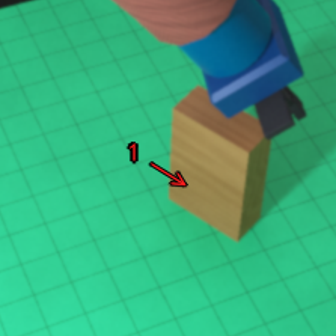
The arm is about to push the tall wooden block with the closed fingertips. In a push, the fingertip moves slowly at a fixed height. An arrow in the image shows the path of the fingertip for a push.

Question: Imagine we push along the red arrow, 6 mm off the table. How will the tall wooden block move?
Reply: It slides along with almost no turn.
